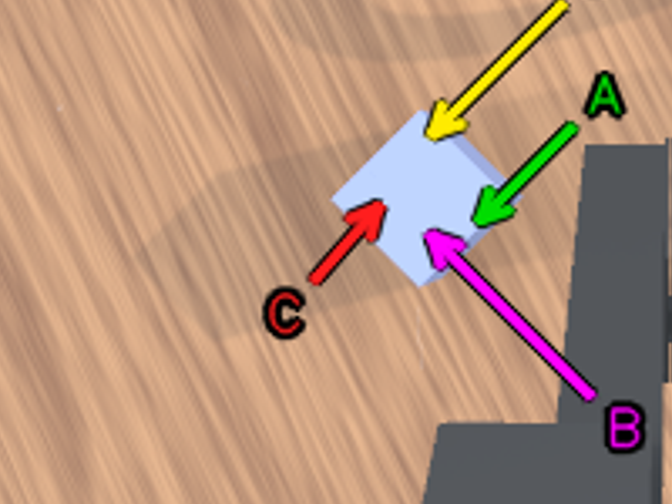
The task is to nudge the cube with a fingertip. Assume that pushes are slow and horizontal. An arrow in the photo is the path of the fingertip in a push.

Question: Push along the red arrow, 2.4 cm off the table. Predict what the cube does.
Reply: It slides, and turns clockwise by about 15° (seen from above).
